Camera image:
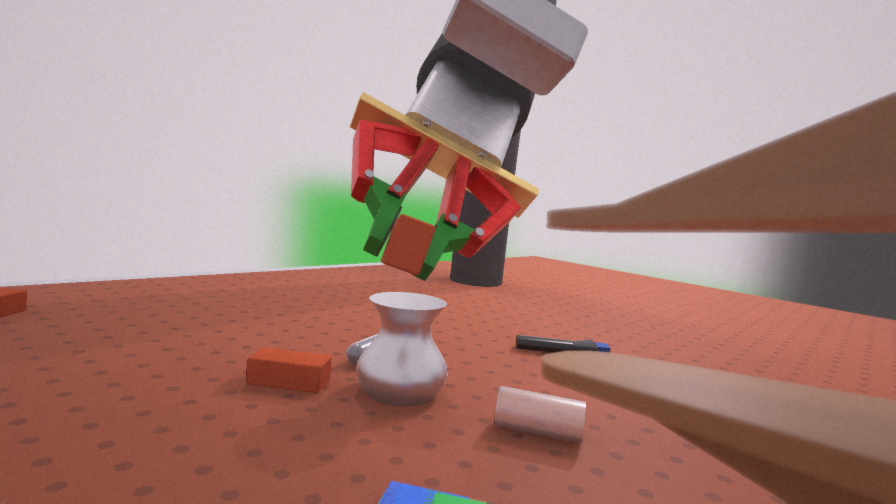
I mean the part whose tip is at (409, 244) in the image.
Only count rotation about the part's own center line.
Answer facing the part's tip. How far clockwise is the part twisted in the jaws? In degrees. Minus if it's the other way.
-7

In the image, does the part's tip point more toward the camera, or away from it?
Toward

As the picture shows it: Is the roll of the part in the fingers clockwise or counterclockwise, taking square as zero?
Counterclockwise
